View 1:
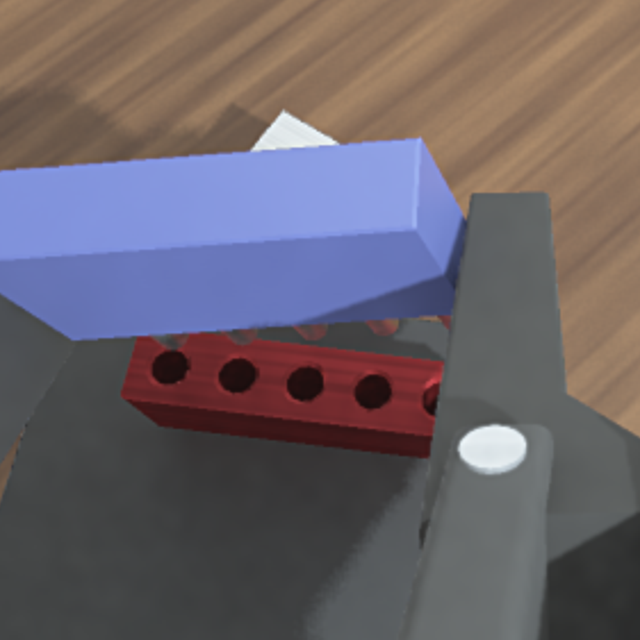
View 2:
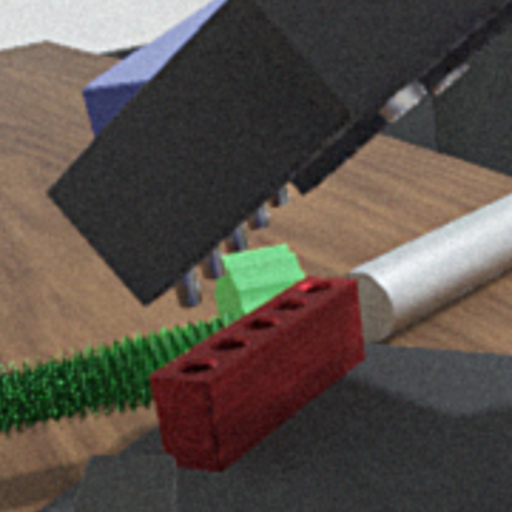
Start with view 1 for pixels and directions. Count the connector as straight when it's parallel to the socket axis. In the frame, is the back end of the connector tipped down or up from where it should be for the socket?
up
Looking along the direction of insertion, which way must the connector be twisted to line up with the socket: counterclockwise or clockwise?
clockwise
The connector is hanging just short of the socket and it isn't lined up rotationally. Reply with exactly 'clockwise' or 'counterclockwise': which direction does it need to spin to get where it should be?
clockwise
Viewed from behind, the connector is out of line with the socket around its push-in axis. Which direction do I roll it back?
Clockwise
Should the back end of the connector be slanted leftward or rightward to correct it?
It should be slanted rightward.
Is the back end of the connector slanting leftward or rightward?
It slants leftward.
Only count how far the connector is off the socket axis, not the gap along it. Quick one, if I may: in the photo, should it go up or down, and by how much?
Down, 3.4 mm
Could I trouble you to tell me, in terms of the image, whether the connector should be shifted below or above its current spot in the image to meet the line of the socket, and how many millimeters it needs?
Below, 3.4 mm
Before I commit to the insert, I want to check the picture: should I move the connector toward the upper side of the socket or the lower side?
Move it toward the lower side in the picture.
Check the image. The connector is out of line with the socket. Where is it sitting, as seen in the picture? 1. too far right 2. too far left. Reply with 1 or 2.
1
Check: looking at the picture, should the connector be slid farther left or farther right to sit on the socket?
Farther left
